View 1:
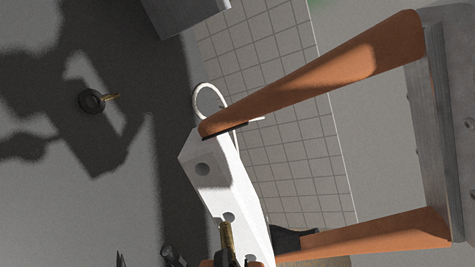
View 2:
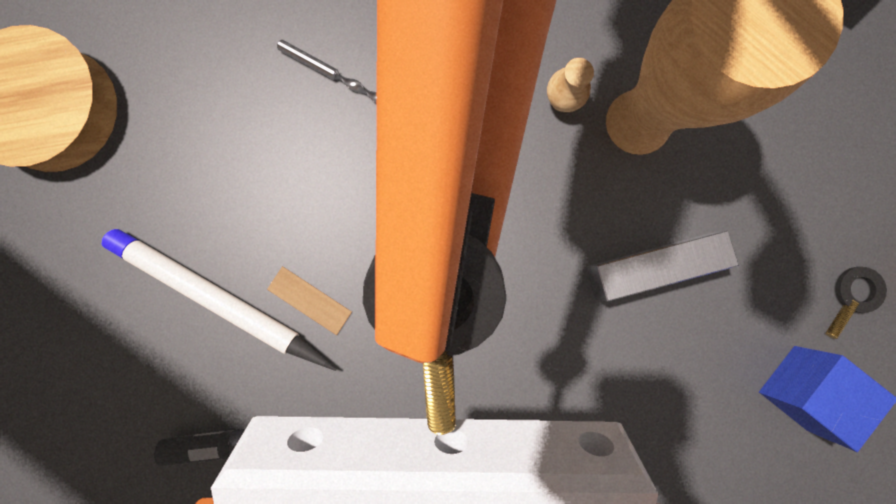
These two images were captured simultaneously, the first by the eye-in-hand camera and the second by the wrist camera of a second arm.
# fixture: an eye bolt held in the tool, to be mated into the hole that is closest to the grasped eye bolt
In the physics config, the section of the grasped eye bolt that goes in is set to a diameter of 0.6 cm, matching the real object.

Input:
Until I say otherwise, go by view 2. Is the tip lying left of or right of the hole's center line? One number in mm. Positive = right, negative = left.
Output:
-2.1

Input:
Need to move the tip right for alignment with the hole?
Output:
Yes

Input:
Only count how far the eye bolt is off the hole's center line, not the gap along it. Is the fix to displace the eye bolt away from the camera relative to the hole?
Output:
No

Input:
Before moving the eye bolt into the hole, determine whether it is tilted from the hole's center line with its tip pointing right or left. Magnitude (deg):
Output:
Right, 3°

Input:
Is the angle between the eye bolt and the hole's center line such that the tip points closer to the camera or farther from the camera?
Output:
Farther

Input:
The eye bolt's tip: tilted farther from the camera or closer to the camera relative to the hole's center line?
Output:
Farther
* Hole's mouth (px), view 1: [228, 217]
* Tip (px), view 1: [225, 225]
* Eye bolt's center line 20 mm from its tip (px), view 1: [229, 259]
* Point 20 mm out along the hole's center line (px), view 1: [226, 250]
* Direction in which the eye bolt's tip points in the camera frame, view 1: [-0.13, -0.36, 0.92]
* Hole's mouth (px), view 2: [451, 441]
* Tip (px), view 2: [441, 424]
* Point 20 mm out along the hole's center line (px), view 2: [454, 355]
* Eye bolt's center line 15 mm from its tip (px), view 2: [438, 366]
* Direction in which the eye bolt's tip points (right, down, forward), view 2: [0.03, 0.90, 0.44]
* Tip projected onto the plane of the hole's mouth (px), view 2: [441, 433]
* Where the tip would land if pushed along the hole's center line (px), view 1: [225, 222]
